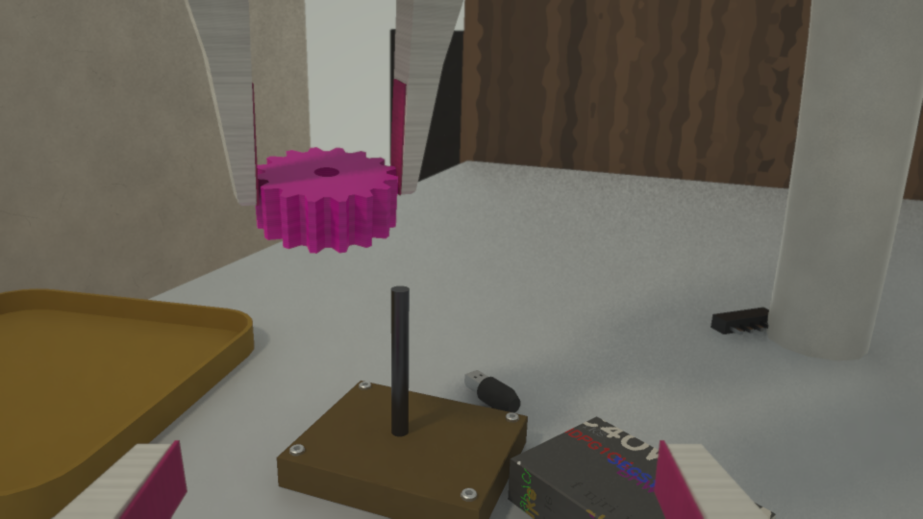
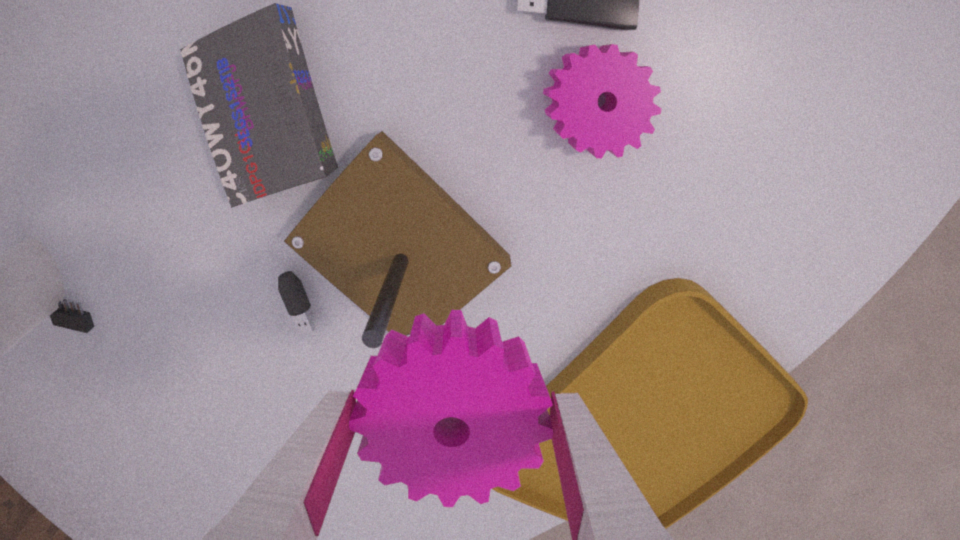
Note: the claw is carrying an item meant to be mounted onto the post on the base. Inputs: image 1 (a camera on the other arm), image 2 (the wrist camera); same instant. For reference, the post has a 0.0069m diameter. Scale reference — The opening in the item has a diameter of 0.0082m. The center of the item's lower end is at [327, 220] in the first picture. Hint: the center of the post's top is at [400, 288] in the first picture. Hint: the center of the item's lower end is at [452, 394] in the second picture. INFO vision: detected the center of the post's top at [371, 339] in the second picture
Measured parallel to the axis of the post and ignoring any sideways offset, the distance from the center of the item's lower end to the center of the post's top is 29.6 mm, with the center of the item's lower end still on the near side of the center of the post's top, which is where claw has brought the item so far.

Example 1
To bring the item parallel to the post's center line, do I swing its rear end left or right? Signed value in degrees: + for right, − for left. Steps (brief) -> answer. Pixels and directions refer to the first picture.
Leading end at [327, 220]
10 mm back along its center line: [327, 193]
If it were straight, that would be at [326, 191]
The difference has a component of 0.7 px right
At about 3.06 px/mm, that's 0.7 / 3.06 = 0.2 mm
Its rear end leans asin(0.2 / 10) = 1° that way, so its leading end points left
So: -1
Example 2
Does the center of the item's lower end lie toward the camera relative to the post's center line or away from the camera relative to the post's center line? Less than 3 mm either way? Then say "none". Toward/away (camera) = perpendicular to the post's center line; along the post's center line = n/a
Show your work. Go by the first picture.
The first picture: leading end at [327, 220], post at [400, 288]
The second picture: leading end at [452, 394], post at [371, 339]
Let g be the gap along the axis, d the offset away from the first picture's camera, and s the offset to the right in the first picture
s ≈ -25.1 mm
In the first picture it looks 23.3 mm out along the axis: 0.94 g + 0.35 d + 0.02 s = 23.3
In the second picture it looks 6.6 mm out along the axis: 0.59 g + 0.8 d + 0.07 s = 6.6
Solving: g = 29.5 mm, d = -11.3 mm
So: Toward
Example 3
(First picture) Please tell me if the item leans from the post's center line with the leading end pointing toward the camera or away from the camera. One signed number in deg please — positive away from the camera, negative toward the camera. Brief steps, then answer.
If it were straight, the item would be seen about 76° from end-on
It's seen about 63° from end-on
Its rear end leans 76 - 63 = 13° toward the camera, so its leading end points away from the camera
So: +13
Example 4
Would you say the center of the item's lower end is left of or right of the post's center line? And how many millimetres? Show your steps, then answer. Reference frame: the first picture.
Leading end at [327, 220], post at [400, 288]
Gap along the axis ≈ 29.6 mm
Pushed straight on, it lands at [330, 301]
Its miss has a component of 69.8 px left
Scale that way ≈ 2.78 px/mm
Offset = 69.8 / 2.78 = 25.1 mm
So: Left, 25.1 mm
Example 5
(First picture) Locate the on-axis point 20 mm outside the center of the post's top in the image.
[400, 237]
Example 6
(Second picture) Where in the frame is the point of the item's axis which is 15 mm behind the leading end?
[451, 426]
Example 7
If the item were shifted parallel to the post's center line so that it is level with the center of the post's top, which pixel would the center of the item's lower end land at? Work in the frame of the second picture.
[457, 332]
